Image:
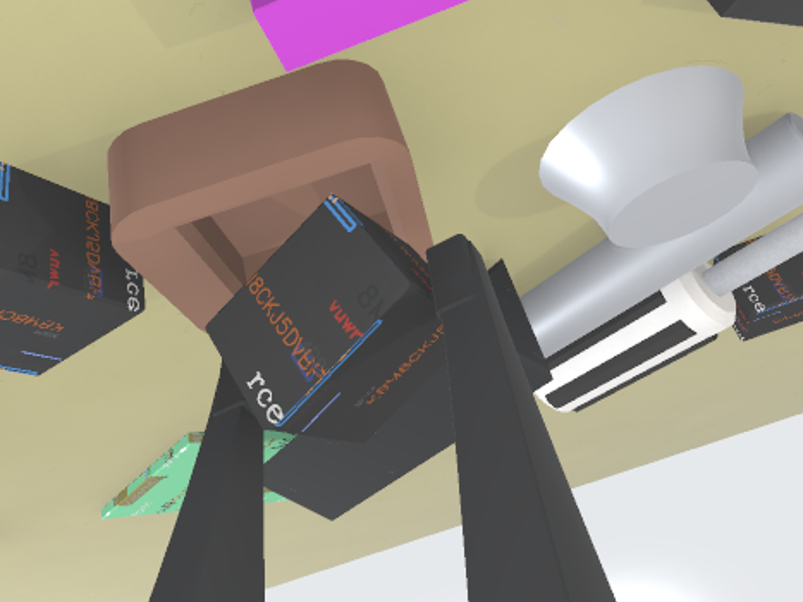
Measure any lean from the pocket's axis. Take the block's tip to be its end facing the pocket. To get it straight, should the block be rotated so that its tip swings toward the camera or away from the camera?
Toward the camera
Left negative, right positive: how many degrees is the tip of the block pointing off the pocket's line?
-20°
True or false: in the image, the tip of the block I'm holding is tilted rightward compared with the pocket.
False
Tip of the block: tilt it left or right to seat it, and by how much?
Right by 20°
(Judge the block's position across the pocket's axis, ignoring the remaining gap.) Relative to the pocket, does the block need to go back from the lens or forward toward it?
Forward toward the lens, 1.0 mm.
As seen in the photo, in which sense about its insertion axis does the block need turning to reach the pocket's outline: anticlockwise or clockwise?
clockwise
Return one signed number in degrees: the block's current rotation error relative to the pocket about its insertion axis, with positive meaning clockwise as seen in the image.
-19
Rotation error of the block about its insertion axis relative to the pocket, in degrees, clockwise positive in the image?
-19
